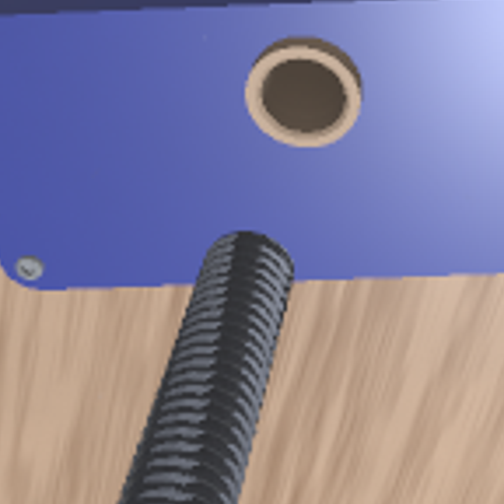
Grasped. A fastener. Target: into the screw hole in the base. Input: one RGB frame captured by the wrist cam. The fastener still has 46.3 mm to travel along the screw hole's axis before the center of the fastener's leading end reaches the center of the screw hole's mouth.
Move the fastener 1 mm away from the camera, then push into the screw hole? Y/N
Yes. It's already straight, so go ahead.
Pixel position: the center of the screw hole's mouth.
(302, 98)
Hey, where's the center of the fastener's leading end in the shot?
(250, 266)
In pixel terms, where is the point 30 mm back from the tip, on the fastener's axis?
(201, 427)
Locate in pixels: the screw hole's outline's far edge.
(292, 132)
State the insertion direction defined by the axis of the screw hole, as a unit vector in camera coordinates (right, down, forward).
[0.00, -0.51, 0.86]
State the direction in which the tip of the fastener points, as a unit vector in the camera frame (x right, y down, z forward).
[0.00, -0.51, 0.86]
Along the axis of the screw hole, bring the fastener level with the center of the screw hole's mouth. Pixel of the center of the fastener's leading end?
(302, 94)
